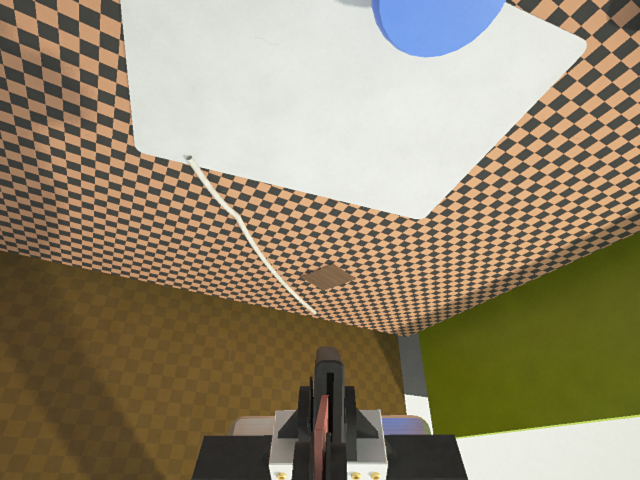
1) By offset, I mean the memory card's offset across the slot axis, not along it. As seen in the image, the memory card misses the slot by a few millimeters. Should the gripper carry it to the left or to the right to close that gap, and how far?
To the right, 2.3 mm
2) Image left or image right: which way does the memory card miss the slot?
Image left
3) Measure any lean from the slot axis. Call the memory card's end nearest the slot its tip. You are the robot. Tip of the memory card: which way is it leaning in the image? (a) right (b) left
a
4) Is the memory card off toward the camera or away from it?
away
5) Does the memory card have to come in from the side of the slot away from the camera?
Yes
